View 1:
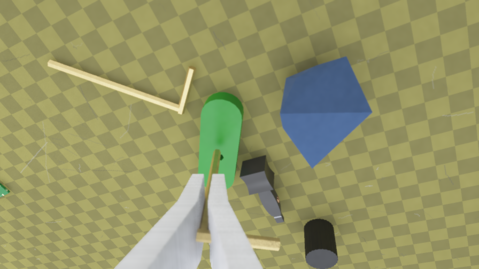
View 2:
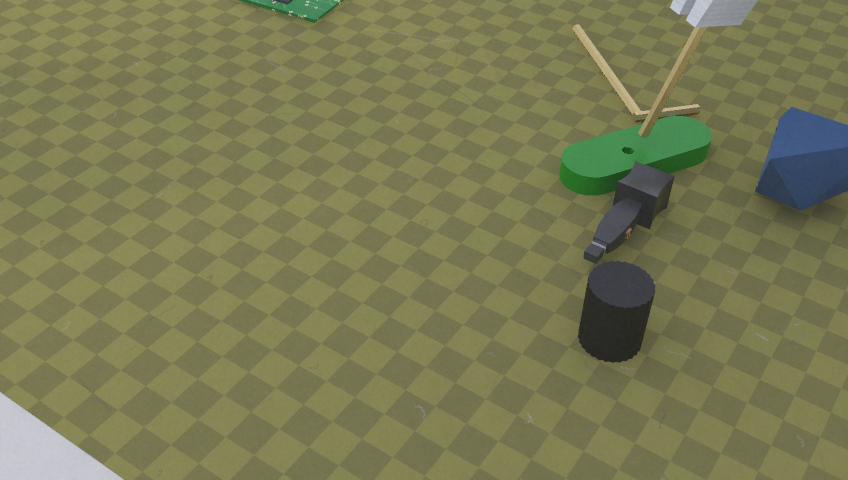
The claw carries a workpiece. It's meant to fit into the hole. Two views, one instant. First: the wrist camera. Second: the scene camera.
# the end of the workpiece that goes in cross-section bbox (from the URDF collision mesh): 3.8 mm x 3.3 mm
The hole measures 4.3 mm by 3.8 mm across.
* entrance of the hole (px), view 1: [219, 157]
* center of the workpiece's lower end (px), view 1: [217, 152]
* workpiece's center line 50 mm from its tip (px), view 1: [208, 205]
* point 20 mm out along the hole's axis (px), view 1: [212, 183]
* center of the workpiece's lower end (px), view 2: [642, 135]
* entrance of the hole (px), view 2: [627, 150]
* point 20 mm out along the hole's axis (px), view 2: [637, 100]
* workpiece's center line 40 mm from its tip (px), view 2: [698, 32]
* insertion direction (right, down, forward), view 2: [-0.01, 0.74, 0.67]
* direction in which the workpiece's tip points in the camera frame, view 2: [-0.29, 0.73, 0.62]
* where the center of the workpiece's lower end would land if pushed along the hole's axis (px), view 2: [640, 144]
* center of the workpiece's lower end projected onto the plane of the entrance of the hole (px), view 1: [218, 147]
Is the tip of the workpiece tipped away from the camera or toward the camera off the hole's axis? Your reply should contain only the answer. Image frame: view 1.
away
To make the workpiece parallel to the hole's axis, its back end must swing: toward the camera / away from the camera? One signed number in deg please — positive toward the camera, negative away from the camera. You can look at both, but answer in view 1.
-15.7
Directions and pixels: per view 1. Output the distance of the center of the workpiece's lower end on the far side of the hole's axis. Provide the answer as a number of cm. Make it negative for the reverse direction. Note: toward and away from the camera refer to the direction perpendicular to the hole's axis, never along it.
-0.59
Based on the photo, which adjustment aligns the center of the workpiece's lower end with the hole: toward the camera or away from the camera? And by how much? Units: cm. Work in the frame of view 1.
away, 0.59 cm
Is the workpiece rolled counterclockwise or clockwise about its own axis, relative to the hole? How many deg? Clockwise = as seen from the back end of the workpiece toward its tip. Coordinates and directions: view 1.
Hard to tell from this view: somewhere between 9.0° clockwise and 20.0° counterclockwise. A closer look or another angle would help.
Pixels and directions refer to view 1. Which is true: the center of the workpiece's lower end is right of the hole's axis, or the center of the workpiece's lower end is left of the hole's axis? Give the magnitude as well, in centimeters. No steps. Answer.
left, 0.20 cm
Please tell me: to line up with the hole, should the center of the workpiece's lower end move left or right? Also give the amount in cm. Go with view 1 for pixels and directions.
right, 0.20 cm
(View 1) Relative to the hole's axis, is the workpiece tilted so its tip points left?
yes
